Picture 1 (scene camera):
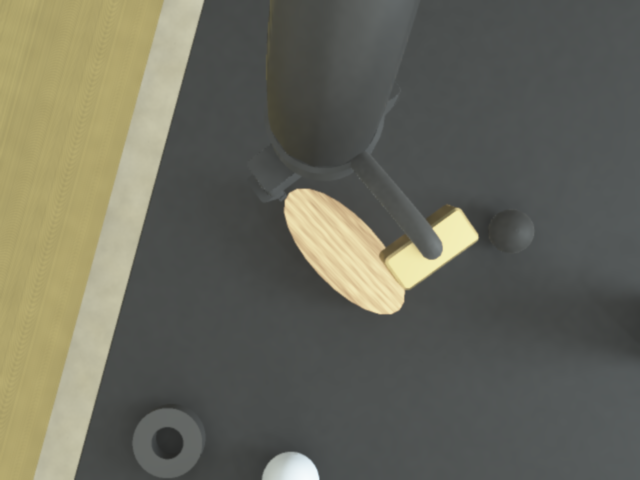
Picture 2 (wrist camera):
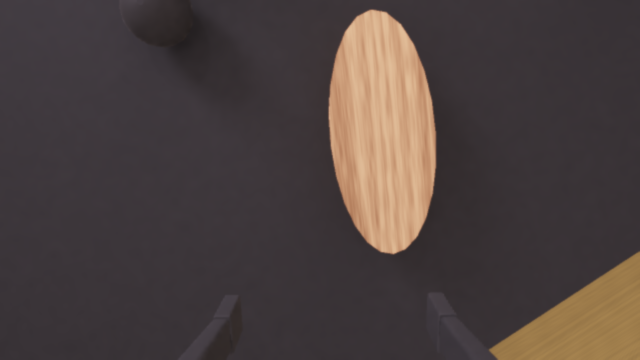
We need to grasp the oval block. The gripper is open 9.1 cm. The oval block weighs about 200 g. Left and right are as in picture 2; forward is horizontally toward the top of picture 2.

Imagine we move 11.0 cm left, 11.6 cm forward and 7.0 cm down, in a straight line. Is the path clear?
Yes.

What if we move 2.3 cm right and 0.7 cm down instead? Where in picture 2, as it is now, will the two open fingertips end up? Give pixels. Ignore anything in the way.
[289, 305] and [468, 303]

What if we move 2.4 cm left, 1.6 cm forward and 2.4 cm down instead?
[207, 262] and [371, 259]
